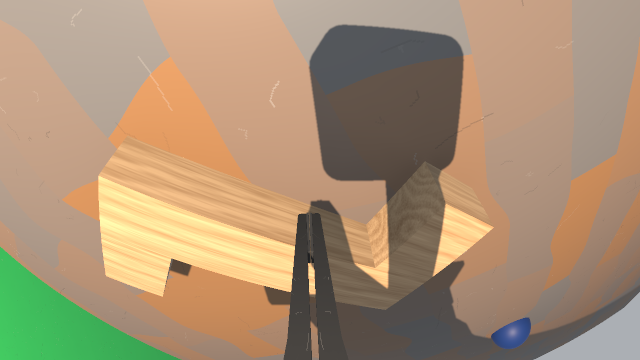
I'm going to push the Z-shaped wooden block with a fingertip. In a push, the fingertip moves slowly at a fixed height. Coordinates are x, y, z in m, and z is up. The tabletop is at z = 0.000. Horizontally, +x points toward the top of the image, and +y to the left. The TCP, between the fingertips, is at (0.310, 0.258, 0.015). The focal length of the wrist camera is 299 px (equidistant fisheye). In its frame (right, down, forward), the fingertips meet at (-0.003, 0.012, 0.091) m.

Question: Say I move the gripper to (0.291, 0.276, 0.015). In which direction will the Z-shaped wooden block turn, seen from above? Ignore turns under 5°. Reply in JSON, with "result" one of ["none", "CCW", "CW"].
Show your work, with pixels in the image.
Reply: The push goes from (309, 218) to (262, 256).
In the image, it goes mostly left.
The center of mass is at (273, 242). Projected to the push's height, it's at (272, 253).
The push's line passes through the center of mass.
Pushing left, through the center of mass, slides it with almost no turn.
Answer: {"result": "none"}
